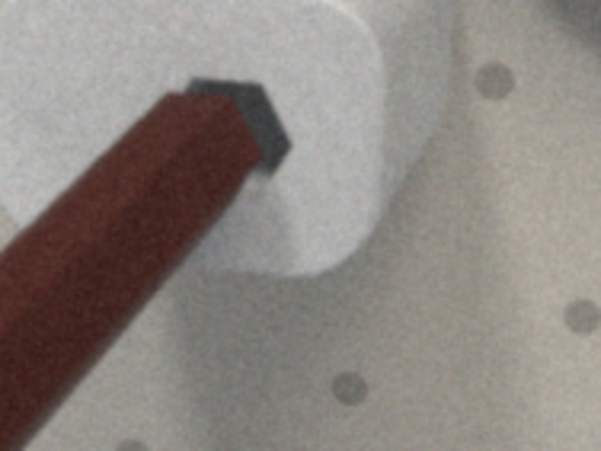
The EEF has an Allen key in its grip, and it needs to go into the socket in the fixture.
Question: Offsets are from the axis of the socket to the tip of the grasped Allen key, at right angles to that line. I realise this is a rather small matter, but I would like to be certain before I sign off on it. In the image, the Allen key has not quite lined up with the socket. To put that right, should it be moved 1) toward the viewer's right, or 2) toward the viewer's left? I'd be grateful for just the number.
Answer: 1
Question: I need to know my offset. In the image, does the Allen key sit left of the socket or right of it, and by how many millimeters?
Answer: Left of it, 1.0 mm
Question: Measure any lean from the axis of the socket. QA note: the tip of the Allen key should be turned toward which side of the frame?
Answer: Left
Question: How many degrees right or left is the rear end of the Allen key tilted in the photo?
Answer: 4° left.
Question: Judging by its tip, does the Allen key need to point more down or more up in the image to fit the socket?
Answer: down
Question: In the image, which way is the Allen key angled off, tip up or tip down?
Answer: Tip up
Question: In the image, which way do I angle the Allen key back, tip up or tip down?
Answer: Tip down
